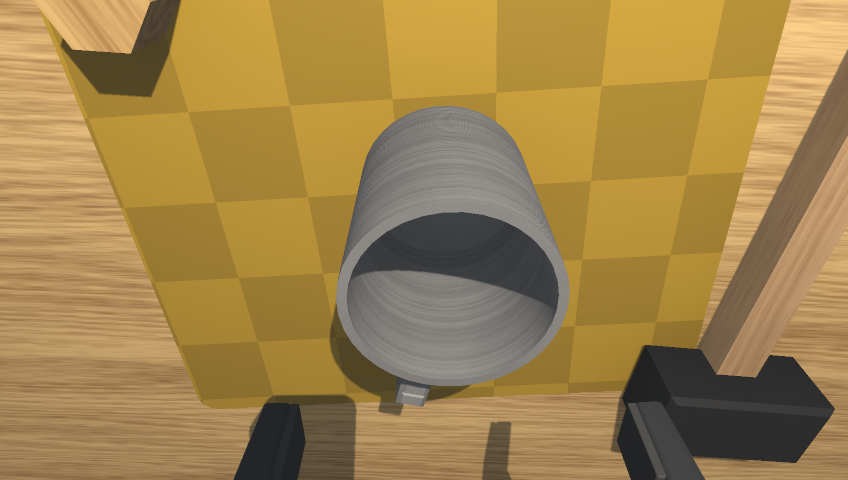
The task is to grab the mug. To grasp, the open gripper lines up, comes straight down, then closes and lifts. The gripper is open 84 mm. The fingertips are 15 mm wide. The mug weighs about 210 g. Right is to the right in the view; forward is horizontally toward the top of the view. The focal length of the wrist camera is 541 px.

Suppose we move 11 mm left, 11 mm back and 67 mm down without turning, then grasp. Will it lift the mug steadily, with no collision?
No
